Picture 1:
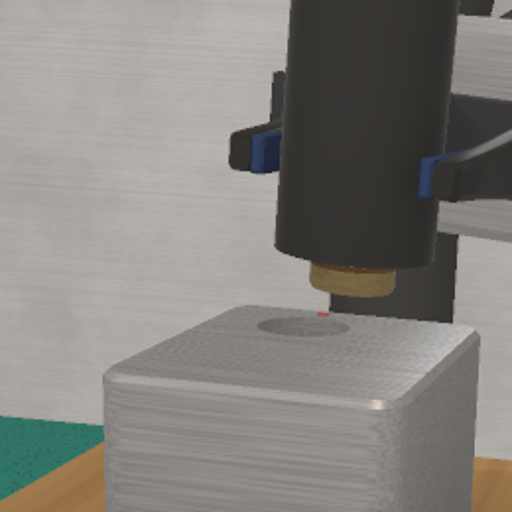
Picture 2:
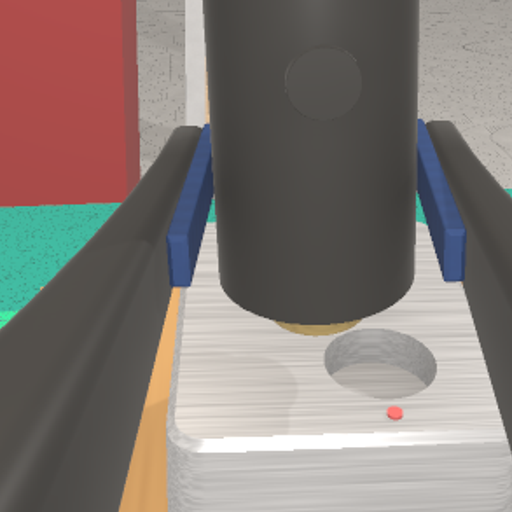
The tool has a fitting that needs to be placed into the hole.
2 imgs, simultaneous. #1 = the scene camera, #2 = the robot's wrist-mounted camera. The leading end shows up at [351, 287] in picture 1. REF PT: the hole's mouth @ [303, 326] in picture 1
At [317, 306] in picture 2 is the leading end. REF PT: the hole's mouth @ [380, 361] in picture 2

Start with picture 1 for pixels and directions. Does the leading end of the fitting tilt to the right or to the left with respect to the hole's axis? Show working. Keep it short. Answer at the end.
Leading end at [351, 287]
30 mm back along its center line: [367, 98]
If it were straight, that would be at [356, 97]
The difference has a component of 10.4 px to the right
At about 6.46 px/mm, that's 10.4 / 6.46 = 1.6 mm
Its tail end leans asin(1.6 / 30) = 3° that way, so its leading end points to the left
Answer: Left
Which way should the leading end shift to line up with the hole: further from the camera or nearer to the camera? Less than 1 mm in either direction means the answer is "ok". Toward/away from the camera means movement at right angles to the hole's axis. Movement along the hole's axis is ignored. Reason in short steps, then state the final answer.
Picture 1: leading end at [351, 287], hole at [303, 326]
Picture 2: leading end at [317, 306], hole at [380, 361]
Let g be the gap along the axis, d the offset away from picture 1's camera, and s the offset to the right in picture 1
s ≈ 7.7 mm
In picture 1 it looks 6.5 mm out along the axis: 0.98 g + 0.21 d = 6.5
In picture 2 it looks 6.0 mm out along the axis: 0.81 g - 0.51 d - 0.29 s = 6.0
Solving: g = 7.5 mm, d = -4.2 mm
Answer: Further
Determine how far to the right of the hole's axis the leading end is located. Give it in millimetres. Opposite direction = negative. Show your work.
Leading end at [351, 287], hole at [303, 326]
Gap along the axis ≈ 7.5 mm
Pushed straight in, it lands at [350, 333]
Its miss has a component of 47.0 px to the right
Scale that way ≈ 6.13 px/mm
Offset = 47.0 / 6.13 = 7.7 mm
Answer: 7.7
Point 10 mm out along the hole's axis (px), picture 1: [304, 266]
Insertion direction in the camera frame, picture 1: [-0.05, 0.96, 0.28]
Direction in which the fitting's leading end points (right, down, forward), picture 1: [-0.10, 0.95, 0.29]
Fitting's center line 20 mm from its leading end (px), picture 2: [314, 168]
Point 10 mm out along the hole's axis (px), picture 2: [384, 296]
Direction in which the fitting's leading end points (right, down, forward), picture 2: [0.02, 0.96, 0.29]
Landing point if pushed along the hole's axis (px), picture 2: [315, 355]
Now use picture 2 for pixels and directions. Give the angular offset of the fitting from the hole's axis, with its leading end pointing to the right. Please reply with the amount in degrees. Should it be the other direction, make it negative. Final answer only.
3
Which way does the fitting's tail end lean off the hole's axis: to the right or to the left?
Left
